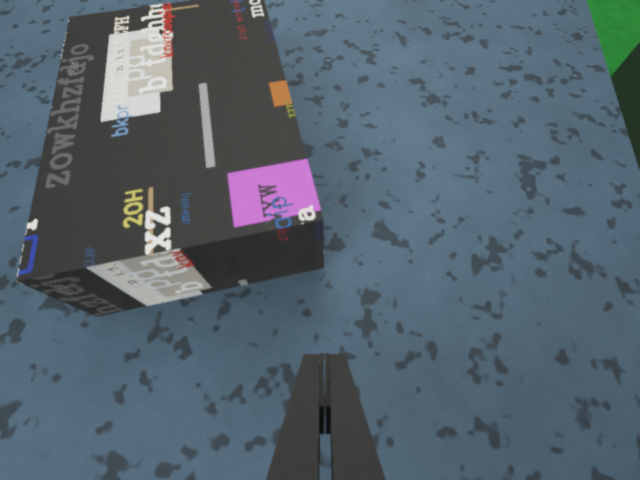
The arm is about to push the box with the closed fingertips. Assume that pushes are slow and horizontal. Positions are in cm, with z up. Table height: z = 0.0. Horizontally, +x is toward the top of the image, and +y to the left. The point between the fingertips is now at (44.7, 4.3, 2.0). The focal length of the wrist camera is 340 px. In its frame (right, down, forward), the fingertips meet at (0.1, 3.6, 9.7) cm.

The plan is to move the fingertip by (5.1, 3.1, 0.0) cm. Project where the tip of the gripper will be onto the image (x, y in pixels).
(236, 213)

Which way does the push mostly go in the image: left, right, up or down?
up

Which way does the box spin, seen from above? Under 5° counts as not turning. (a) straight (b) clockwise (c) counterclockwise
a
